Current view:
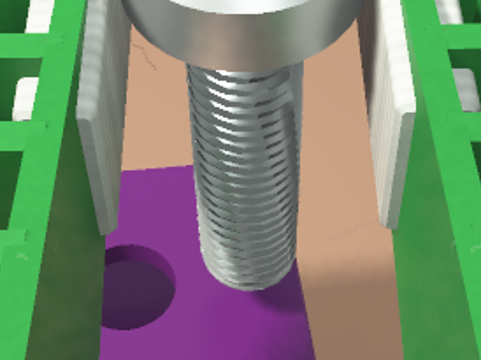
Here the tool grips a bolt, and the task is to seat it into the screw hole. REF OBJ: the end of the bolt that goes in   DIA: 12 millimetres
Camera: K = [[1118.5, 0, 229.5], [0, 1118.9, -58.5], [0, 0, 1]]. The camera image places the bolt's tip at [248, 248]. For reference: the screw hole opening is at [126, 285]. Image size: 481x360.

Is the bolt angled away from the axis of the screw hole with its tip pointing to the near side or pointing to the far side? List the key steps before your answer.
If it were straight, the bolt would be seen about 37° from end-on
It's seen about 29° from end-on
Its tail end leans 37 - 29 = 8° to the near side, so its tip points to the far side
So: far side
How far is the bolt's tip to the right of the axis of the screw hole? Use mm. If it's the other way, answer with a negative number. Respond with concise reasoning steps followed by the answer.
Tip at [248, 248], screw hole at [126, 285]
Gap along the axis ≈ 7.2 mm
Pushed straight in, it lands at [247, 284]
Its miss has a component of 121.7 px right
Scale that way ≈ 7.9 px/mm
Offset = 121.7 / 7.9 = 15.4 mm
So: 15.4
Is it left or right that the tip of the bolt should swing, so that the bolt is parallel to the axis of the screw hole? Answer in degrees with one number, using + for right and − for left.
-2
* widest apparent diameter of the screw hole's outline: 100 px
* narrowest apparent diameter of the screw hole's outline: 84 px
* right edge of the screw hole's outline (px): [176, 283]
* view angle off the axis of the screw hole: 35 degrees
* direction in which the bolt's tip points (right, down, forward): [0.02, 0.70, 0.71]
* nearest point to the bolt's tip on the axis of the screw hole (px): [123, 250]
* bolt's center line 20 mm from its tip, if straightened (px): [251, 138]
